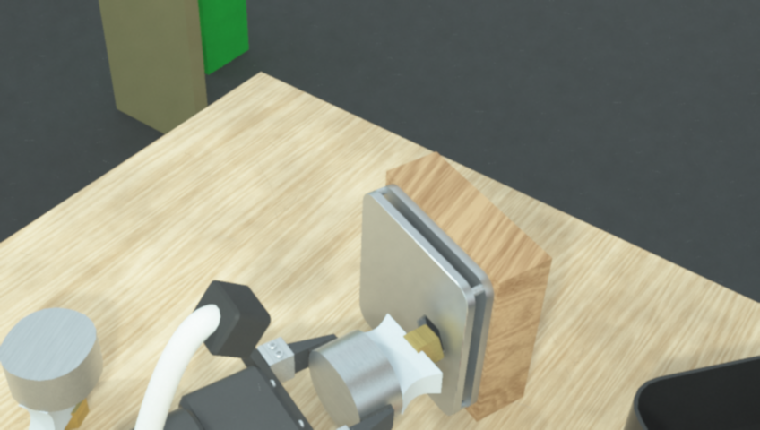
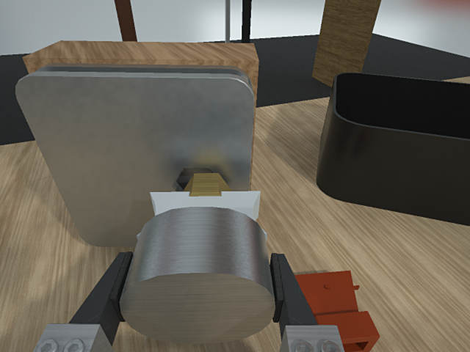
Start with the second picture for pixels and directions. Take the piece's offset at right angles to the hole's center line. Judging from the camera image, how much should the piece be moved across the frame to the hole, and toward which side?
6 mm toward the left
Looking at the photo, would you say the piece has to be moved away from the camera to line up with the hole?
Yes
